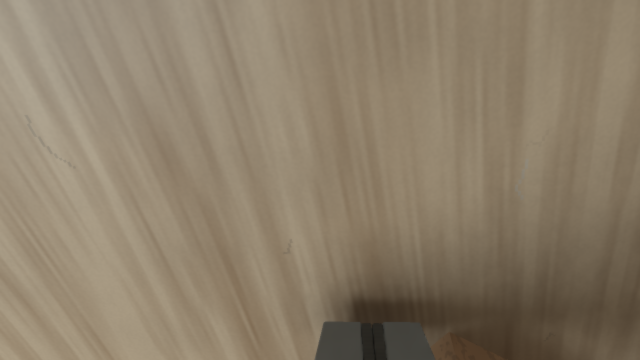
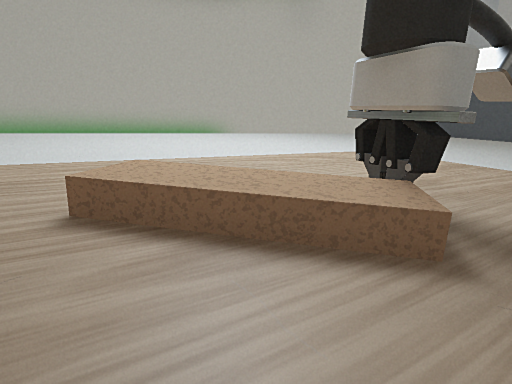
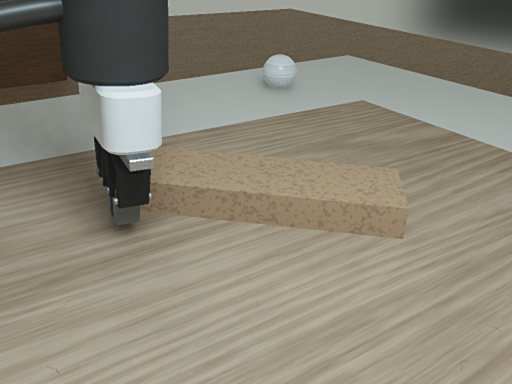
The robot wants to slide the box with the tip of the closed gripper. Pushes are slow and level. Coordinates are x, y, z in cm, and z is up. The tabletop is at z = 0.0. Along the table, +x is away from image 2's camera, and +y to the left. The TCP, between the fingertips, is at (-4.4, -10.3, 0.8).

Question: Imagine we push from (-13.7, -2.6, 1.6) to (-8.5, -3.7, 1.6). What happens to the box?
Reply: It slides, and turns counterclockwise by about 25° (seen from above).
